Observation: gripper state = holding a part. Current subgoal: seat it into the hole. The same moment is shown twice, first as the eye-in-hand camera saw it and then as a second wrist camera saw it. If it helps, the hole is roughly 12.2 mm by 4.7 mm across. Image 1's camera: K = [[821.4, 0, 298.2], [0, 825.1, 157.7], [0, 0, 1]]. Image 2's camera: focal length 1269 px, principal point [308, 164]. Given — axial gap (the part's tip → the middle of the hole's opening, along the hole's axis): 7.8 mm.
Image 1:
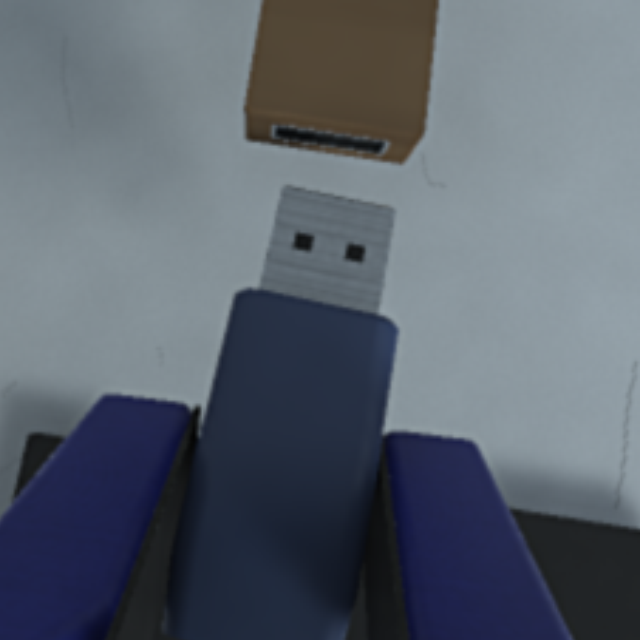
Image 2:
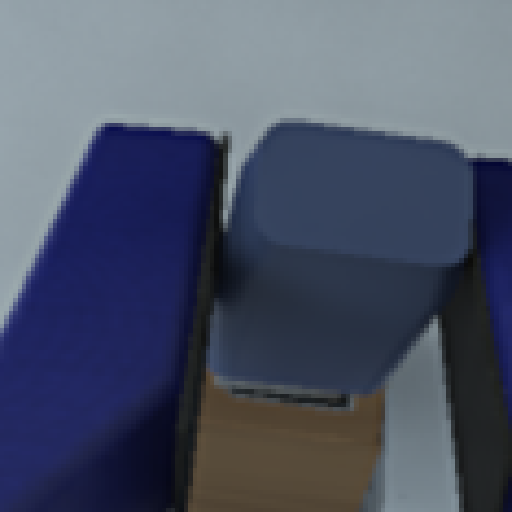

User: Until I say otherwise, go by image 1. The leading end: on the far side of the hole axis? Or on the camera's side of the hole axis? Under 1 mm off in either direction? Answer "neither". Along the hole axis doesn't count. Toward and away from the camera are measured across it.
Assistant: camera's side
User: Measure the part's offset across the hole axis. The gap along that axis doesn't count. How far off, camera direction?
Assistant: 3.0 mm too close to the camera.
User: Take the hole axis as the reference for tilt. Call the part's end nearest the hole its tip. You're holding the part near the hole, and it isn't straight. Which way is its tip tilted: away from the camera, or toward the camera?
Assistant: away
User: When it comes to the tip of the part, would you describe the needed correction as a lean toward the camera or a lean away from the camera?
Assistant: Toward
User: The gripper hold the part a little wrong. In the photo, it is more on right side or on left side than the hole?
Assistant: Right side
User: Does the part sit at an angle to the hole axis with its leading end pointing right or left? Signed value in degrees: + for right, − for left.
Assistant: 4
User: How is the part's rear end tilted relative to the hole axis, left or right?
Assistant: left
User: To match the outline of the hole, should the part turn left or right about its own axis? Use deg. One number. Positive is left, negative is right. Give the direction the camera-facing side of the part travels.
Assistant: -3
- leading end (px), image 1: [337, 203]
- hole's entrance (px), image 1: [329, 139]
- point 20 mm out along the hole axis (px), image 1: [304, 320]
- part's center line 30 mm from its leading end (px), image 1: [276, 506]
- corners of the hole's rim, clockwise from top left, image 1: [275, 124], [386, 141], [379, 153], [274, 137]
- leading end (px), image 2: [279, 371]
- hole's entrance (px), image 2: [292, 379]
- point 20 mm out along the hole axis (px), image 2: [313, 280]
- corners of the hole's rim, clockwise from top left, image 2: [236, 350], [354, 366], [350, 409], [229, 392]
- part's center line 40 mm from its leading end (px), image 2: [361, 199]
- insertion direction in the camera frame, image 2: [-0.10, 0.58, 0.81]
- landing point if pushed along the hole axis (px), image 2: [272, 405]
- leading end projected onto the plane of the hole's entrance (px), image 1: [347, 133]
